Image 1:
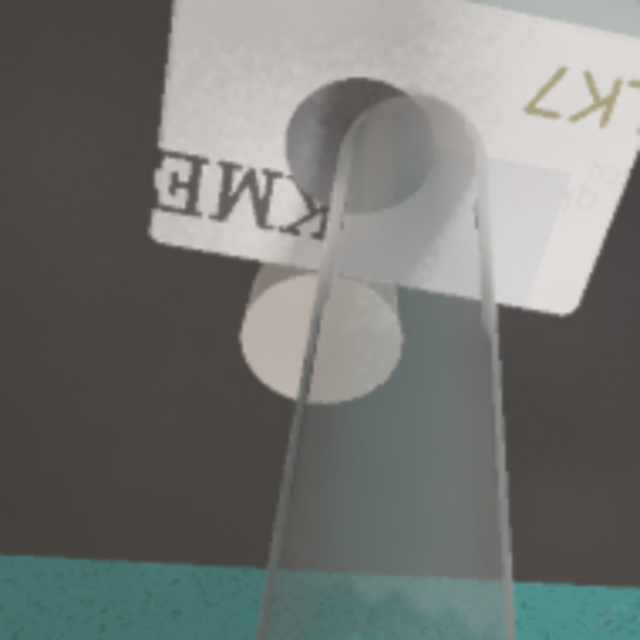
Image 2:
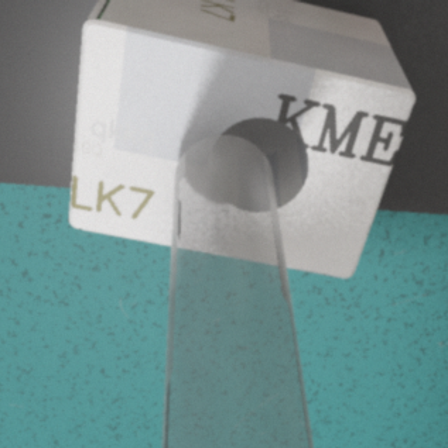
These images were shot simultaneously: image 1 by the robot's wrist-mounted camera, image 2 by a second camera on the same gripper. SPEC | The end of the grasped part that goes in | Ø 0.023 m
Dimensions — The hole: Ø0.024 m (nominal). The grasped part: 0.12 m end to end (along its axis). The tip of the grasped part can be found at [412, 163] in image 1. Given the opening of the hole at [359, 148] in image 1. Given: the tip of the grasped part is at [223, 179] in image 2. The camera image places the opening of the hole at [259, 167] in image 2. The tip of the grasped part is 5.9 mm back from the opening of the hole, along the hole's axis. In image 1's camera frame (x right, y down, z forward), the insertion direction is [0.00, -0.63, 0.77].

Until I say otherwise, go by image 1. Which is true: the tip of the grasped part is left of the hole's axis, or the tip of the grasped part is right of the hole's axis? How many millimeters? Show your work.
Tip at [412, 163], hole at [359, 148]
Gap along the axis ≈ 5.9 mm
Pushed straight in, it lands at [411, 145]
Its miss has a component of 52.6 px right
Scale that way ≈ 6.29 px/mm
Offset = 52.6 / 6.29 = 8.4 mm
Answer: right, 8.4 mm
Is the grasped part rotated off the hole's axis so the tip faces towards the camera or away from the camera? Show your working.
If it were straight, the grasped part would be seen about 28° from end-on
It's seen about 25° from end-on
Its back end leans 28 - 25 = 3° towards the camera, so its tip points away from the camera
Answer: away
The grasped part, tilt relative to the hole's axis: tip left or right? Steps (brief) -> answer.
Tip at [412, 163]
50 mm back along its center line: [402, 340]
If it were straight, that would be at [422, 360]
The difference has a component of 19.3 px left
At about 8.19 px/mm, that's 19.3 / 8.19 = 2.4 mm
Its back end leans asin(2.4 / 50) = 3° that way, so its tip points right
Answer: right
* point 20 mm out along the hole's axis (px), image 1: [357, 213]
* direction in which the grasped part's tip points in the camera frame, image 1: [0.05, -0.59, 0.81]
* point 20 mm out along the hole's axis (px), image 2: [260, 205]
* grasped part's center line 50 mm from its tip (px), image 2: [230, 309]
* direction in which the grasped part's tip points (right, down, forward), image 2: [-0.05, -0.68, 0.73]
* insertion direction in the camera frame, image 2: [0.00, -0.63, 0.77]
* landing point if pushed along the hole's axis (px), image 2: [224, 169]
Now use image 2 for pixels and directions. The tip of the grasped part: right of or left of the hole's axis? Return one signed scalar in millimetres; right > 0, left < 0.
-8.3
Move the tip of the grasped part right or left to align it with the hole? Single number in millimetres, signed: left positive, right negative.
-8.3
